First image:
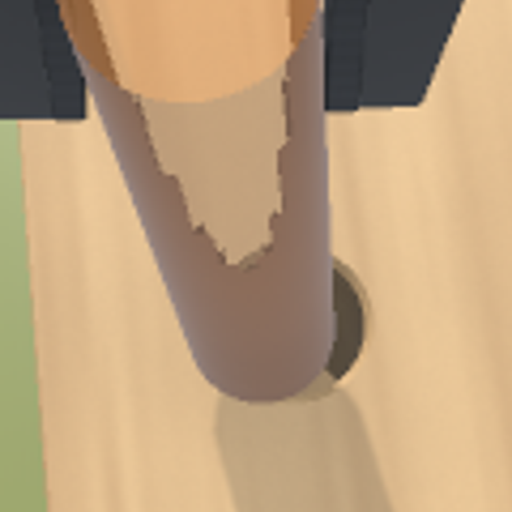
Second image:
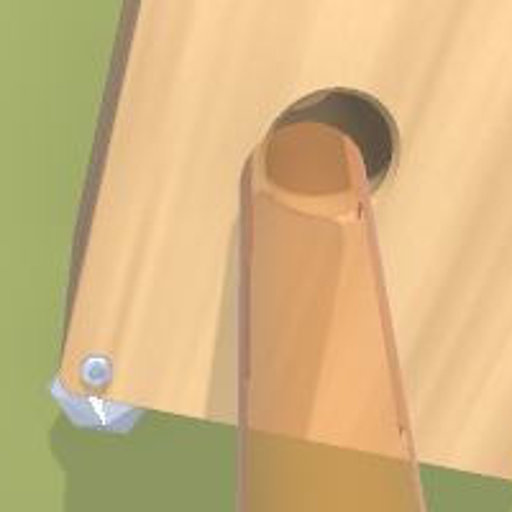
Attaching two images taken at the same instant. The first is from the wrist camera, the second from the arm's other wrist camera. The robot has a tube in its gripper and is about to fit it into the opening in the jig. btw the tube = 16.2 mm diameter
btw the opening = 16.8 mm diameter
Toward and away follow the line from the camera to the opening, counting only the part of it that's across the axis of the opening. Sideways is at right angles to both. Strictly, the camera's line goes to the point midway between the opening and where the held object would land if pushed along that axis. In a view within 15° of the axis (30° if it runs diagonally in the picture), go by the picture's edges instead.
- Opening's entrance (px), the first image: [290, 322]
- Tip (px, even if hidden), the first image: [261, 332]
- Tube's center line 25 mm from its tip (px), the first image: [249, 277]
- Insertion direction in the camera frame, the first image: [0.05, 0.40, 0.92]
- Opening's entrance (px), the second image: [328, 160]
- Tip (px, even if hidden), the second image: [301, 181]
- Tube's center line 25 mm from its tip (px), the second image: [309, 274]
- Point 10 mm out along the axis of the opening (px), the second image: [338, 190]
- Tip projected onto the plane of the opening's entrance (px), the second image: [298, 169]
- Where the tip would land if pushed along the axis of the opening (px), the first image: [261, 342]
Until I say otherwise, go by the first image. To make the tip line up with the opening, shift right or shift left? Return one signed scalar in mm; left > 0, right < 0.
-3.3
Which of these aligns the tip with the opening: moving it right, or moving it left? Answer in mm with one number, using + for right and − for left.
3.3
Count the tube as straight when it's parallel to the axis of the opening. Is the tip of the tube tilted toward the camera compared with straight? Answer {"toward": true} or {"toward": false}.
{"toward": false}
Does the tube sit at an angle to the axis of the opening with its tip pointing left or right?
Right
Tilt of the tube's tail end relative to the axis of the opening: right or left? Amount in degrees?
2° left
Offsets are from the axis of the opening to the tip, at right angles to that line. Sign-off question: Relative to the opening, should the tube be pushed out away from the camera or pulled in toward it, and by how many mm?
Out away from the camera, 2.4 mm
